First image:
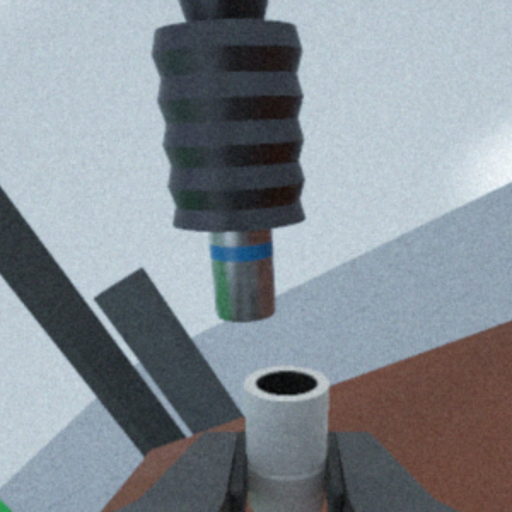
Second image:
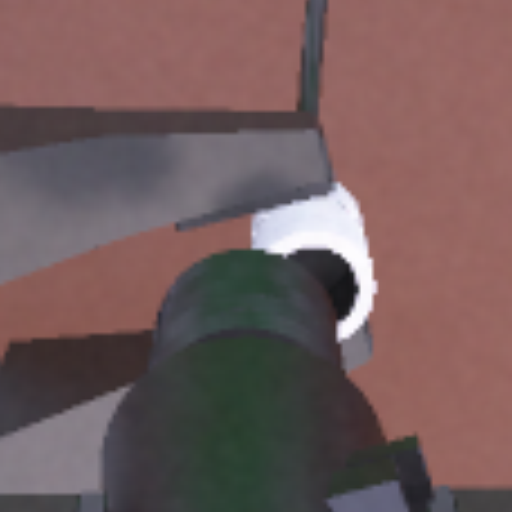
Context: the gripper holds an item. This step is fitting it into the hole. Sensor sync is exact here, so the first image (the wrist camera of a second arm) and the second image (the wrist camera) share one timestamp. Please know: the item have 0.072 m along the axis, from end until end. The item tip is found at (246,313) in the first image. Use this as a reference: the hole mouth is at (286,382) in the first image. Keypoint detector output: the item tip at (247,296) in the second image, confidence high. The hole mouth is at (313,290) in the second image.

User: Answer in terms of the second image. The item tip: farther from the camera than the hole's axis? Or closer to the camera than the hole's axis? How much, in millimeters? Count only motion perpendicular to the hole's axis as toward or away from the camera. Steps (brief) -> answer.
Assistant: The second image: tip at (247,296), hole at (313,290)
The first image: tip at (246,313), hole at (286,382)
Let g be the gap along the axis, d the offset away from the second image's camera, and s the offset to the right in the second image
s ≈ -7.1 mm
In the second image it looks 0.0 mm out along the axis: 0.34 g + 0.94 d + 0.06 s = 0.0
In the first image it looks 9.8 mm out along the axis: 0.91 g - 0.08 d + 0.4 s = 9.8
Solving: g = 13.5 mm, d = -4.4 mm
=> 4.4 mm closer

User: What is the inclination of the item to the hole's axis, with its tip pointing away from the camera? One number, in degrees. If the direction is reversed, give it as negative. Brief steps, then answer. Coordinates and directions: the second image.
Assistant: If it were straight, the item would be seen about 20° from end-on
It's seen about 18° from end-on
Its tail end leans 20 - 18 = 2° closer to the camera, so its tip points farther from the camera
=> 2
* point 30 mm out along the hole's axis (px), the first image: (286,183)
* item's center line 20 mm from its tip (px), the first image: (235,159)
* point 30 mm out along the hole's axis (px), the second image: (323,396)
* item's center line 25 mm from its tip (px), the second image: (246,382)
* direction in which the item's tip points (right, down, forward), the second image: [0.00, -0.43, 0.90]
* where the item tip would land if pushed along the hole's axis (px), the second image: (247,255)
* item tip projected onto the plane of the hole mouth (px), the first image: (249,398)

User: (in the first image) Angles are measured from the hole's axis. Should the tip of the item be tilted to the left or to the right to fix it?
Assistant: The tip should be tilted to the left.

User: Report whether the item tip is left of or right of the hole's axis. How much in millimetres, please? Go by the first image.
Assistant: 6.0 mm left

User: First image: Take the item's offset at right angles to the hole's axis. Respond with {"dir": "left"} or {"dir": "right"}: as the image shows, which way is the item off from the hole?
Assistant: {"dir": "left"}
